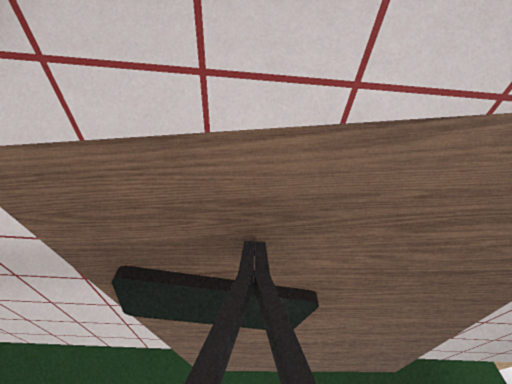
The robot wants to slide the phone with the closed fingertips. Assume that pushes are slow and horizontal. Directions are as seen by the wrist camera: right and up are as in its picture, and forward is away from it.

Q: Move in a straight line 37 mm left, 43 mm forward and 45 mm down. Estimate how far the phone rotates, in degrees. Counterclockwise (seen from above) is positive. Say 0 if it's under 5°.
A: 17

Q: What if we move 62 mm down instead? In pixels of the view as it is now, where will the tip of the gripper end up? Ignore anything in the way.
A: (254, 360)

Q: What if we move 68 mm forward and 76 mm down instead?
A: (255, 317)

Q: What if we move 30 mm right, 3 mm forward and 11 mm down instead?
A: (306, 268)
